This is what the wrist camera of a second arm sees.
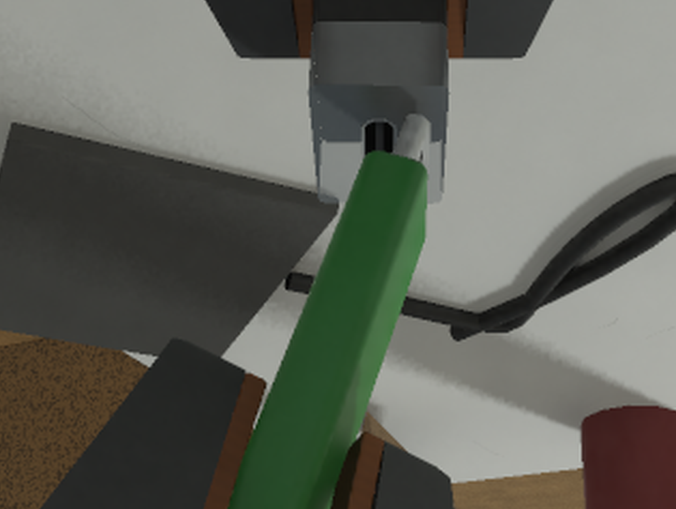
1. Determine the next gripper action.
Tilt the grasped USB connector's tail end 16° right, pivoting on its tip. Move the grasped USB connector 4 mm left and 2 mm away from the camera. Then slide it straight in.
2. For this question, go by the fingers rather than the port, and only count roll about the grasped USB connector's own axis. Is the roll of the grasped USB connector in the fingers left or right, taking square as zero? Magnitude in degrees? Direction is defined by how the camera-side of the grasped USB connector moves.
27° left
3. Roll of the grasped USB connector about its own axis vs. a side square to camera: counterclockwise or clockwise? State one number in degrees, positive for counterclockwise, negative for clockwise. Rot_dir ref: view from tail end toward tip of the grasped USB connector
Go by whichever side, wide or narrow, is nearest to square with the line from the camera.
12
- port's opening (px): (379, 148)
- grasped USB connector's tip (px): (418, 140)
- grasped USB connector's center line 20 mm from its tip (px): (354, 310)
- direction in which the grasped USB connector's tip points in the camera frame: [0.28, -0.79, 0.54]
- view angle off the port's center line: 52°
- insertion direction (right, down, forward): [0.00, -0.84, 0.54]
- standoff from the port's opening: 1 mm
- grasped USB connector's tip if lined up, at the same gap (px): (379, 154)
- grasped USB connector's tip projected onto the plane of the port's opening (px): (417, 134)
